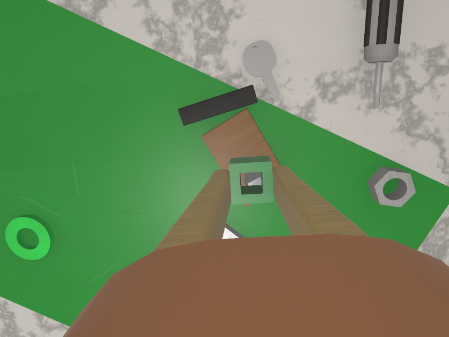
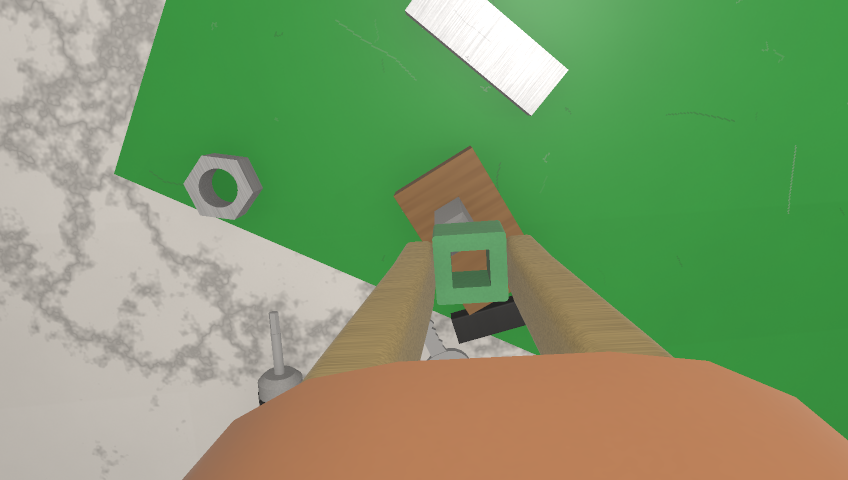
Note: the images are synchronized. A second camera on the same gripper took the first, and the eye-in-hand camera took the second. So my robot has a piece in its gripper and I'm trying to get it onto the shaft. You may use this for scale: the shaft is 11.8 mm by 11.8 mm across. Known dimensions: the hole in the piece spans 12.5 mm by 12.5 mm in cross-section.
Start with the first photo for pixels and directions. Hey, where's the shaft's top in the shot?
[257, 186]
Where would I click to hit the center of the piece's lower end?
[250, 175]
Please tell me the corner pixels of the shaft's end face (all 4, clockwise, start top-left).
[247, 183], [259, 176], [267, 188], [254, 195]
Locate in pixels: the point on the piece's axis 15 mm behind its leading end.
[251, 182]
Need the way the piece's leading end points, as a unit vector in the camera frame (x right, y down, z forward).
[0.06, -0.22, 0.97]
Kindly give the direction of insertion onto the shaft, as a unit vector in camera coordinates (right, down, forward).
[0.08, -0.24, 0.97]
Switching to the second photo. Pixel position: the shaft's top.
[457, 235]
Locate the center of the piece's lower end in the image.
[468, 254]
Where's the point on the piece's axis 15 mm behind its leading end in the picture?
[470, 266]
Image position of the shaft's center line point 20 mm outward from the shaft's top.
[459, 249]
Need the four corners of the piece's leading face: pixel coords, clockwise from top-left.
[433, 224], [500, 219], [503, 283], [437, 287]
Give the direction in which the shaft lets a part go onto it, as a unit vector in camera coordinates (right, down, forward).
[0.02, -0.24, 0.97]
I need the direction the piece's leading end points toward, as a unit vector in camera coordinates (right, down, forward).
[0.04, -0.25, 0.97]
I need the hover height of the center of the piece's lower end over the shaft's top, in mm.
0.5 mm
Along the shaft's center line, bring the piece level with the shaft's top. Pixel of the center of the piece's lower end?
[468, 253]
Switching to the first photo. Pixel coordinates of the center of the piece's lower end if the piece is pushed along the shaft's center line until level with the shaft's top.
[250, 175]
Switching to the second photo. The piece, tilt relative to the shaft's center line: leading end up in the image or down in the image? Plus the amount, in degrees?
Up, 1°
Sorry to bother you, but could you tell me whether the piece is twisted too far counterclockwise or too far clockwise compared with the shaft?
Clockwise
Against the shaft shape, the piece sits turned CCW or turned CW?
CW
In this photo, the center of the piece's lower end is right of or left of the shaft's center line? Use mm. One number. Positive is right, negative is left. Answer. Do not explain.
4.1
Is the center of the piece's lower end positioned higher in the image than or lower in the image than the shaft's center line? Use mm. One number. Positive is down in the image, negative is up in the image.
6.8
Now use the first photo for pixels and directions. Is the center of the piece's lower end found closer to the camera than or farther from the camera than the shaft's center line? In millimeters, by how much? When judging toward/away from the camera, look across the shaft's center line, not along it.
Closer, 7.1 mm
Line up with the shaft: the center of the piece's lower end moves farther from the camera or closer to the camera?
Farther
